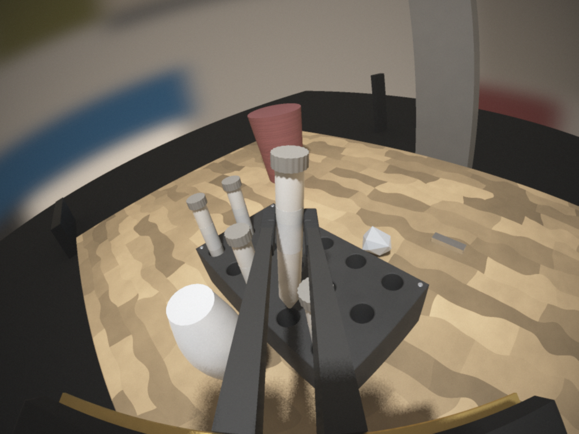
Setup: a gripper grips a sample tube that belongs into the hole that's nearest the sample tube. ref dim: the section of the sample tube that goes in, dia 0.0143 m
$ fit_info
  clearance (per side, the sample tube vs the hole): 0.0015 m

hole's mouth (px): x=288, y=316
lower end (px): x=289, y=306
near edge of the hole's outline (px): x=290, y=326
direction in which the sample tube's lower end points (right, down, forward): [0.00, 0.83, 0.55]
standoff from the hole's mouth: 10.2 mm
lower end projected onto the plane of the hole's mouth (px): x=292, y=314
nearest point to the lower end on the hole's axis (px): x=285, y=308
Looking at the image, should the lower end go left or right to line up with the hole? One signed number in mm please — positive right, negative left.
-3.2
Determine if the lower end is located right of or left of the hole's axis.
right
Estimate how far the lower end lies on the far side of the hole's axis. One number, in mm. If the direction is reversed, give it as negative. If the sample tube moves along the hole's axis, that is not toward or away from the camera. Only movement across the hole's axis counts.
1.0
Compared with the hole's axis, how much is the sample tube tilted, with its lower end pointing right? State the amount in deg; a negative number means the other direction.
-10
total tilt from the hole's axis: 10 degrees
